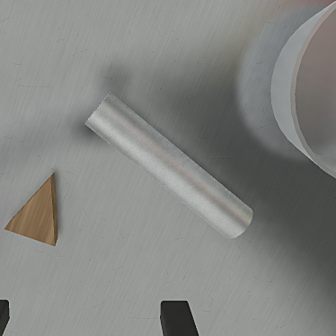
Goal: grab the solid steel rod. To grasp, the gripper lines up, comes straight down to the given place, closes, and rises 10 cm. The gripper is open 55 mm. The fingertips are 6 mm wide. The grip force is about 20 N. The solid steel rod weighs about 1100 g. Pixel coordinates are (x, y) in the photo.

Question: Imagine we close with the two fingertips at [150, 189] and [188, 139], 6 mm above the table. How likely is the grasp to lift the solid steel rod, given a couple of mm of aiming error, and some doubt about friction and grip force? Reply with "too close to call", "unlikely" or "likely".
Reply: likely
